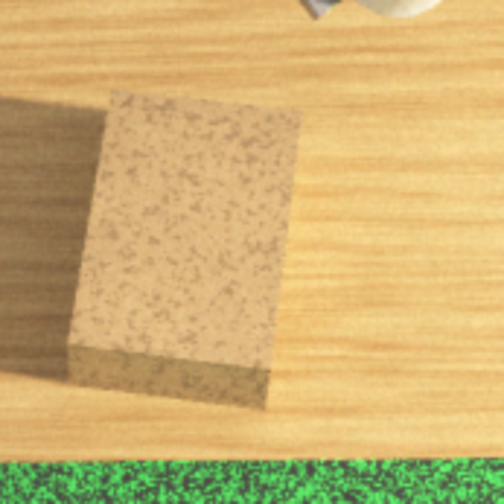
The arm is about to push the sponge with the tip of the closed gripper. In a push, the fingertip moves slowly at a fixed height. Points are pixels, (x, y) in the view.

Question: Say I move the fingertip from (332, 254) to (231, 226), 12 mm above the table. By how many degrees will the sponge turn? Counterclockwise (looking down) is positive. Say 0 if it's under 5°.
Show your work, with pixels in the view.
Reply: In the view, it goes mostly left.
The center of mass is at (187, 246).
The push's line passes above the center of mass.
Pushing left, above the center of mass, turns it counterclockwise.
Answer: 6
